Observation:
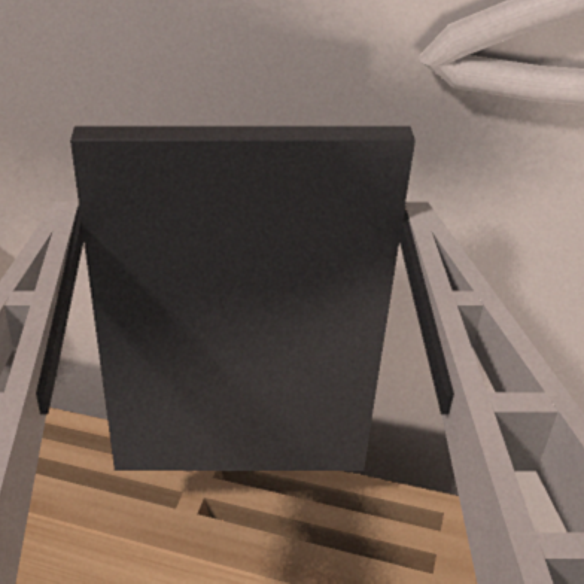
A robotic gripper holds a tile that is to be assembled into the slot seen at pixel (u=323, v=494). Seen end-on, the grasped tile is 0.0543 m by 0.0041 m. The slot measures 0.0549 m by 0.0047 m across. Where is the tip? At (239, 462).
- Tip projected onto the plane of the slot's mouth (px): (251, 517)
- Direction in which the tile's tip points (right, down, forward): [0.00, 0.81, 0.59]

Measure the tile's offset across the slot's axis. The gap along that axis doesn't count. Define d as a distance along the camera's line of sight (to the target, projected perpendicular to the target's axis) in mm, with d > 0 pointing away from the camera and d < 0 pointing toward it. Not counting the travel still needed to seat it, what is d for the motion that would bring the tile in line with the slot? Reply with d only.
2

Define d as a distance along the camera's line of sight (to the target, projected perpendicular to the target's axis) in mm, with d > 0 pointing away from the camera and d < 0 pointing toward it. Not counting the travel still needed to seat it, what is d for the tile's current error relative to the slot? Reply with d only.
-2
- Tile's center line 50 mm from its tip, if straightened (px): (200, 294)
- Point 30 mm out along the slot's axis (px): (311, 409)

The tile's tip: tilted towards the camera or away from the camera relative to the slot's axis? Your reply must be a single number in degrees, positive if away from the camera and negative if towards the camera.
4

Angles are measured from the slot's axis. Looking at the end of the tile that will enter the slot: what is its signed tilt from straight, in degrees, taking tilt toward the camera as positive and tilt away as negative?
-4°

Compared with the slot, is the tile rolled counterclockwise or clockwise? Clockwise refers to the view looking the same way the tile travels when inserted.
Counterclockwise

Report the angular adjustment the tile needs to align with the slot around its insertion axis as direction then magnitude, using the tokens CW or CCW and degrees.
CW 20

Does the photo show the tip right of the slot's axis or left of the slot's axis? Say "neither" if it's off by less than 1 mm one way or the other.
Left

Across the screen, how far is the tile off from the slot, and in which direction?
18 mm to the left
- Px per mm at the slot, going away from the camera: 3.8
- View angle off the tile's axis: 34 degrees

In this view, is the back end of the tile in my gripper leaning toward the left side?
No
